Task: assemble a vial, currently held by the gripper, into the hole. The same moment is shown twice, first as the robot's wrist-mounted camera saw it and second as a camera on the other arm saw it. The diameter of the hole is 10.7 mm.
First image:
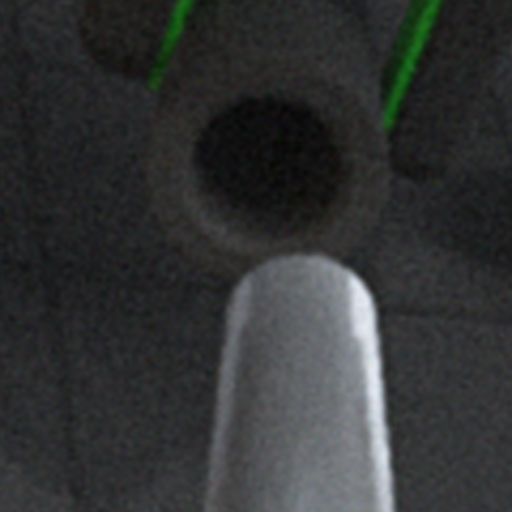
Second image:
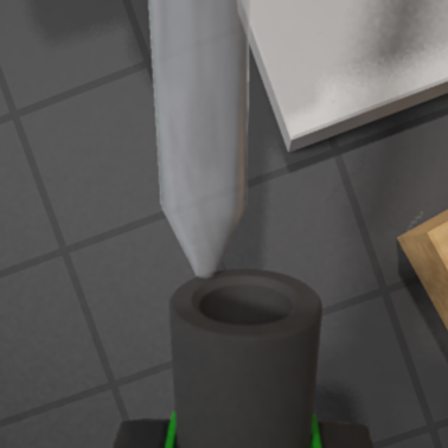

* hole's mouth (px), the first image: [265, 173]
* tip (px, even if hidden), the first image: [300, 276]
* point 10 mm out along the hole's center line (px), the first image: [262, 220]
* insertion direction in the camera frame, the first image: [-0.02, -0.35, 0.94]
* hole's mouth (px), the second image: [245, 298]
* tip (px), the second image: [205, 273]
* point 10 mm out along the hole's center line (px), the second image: [246, 214]
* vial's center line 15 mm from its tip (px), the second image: [202, 152]
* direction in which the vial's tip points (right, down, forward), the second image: [-0.01, 0.90, 0.43]
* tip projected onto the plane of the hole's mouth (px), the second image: [205, 274]
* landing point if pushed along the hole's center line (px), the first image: [300, 275]
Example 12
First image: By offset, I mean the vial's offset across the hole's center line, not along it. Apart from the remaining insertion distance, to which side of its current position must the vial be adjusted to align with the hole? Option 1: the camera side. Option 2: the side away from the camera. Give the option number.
1
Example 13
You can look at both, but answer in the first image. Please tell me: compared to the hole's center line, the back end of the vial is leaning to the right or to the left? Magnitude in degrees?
0.0 degrees
